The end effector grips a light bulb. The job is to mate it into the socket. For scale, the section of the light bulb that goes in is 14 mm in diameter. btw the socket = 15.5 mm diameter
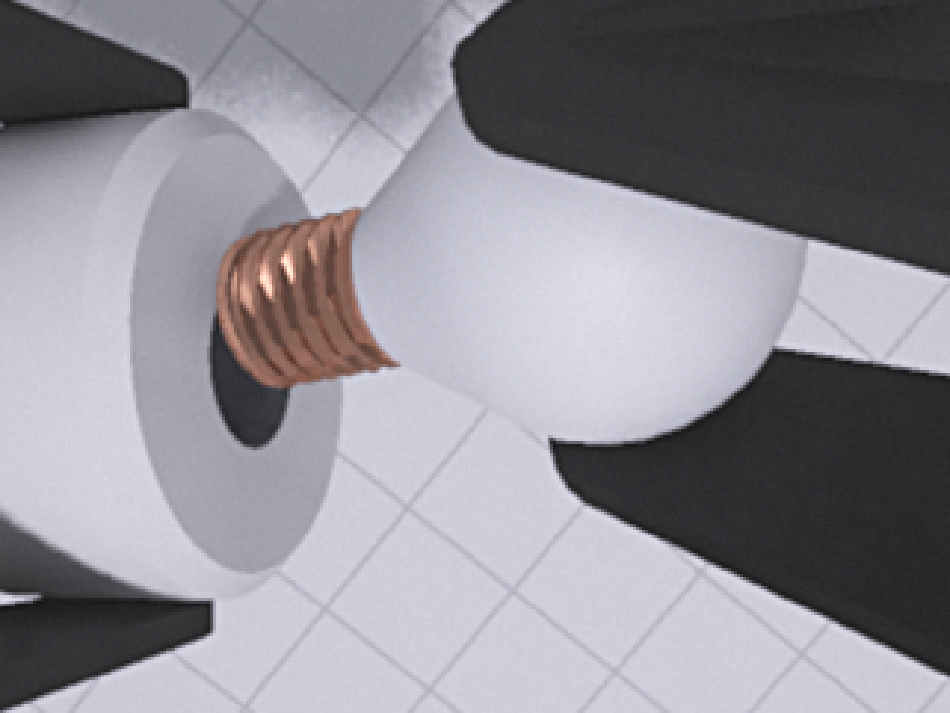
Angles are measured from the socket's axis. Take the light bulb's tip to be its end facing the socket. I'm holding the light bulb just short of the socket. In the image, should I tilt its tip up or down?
Up

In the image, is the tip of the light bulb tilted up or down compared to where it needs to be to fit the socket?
down

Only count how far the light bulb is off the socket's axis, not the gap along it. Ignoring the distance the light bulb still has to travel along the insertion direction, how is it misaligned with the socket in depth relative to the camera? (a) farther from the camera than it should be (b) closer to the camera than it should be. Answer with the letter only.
b

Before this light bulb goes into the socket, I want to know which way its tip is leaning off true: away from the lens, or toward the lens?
Away from the lens

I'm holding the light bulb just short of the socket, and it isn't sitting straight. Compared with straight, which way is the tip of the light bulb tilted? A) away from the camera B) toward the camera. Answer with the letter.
A

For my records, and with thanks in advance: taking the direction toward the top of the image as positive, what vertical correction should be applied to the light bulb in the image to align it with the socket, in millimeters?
-5 mm

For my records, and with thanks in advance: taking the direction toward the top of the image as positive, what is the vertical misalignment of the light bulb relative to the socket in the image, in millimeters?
+5 mm
